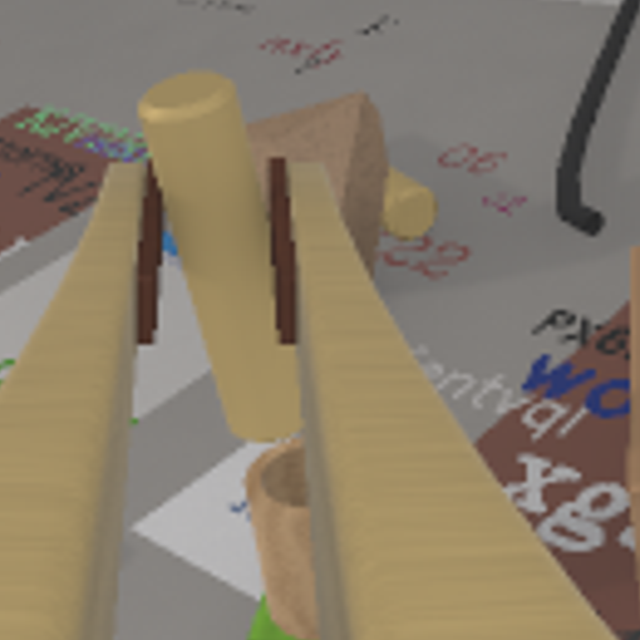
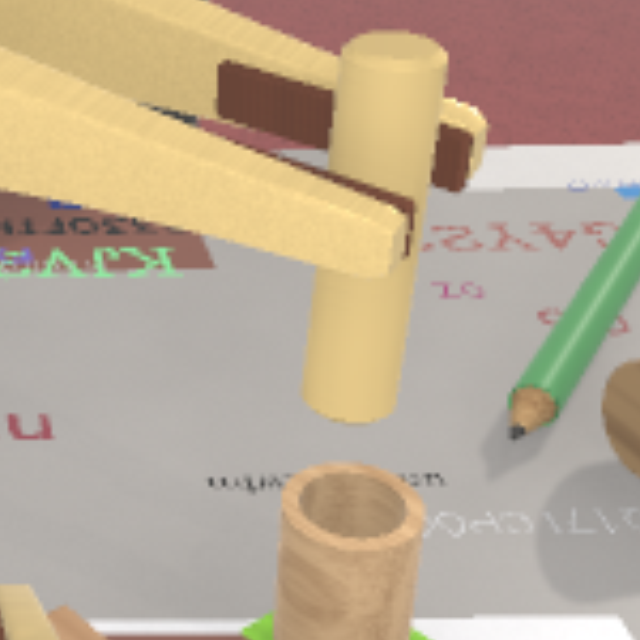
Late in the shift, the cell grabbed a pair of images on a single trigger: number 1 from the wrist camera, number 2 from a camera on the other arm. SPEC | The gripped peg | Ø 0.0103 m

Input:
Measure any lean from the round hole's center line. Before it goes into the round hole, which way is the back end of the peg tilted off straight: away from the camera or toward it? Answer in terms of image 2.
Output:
The back end is tilted 4° away from the camera.
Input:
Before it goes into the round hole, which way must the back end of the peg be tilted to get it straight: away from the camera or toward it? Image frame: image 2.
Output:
The back end must be tilted 4° toward the camera.
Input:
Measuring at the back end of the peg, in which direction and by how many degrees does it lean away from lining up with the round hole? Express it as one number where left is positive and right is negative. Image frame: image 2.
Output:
-2°
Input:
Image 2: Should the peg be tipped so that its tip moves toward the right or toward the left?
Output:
Its tip should move toward the right.
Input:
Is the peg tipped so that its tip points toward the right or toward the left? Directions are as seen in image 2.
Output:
Its tip points toward the left.
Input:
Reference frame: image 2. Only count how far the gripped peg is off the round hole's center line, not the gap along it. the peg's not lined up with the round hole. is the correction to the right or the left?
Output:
to the right
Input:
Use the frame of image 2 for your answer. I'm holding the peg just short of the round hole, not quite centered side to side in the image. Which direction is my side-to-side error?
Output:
Leftward.
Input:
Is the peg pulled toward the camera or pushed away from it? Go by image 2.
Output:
pushed
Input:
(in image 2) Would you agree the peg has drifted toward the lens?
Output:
No
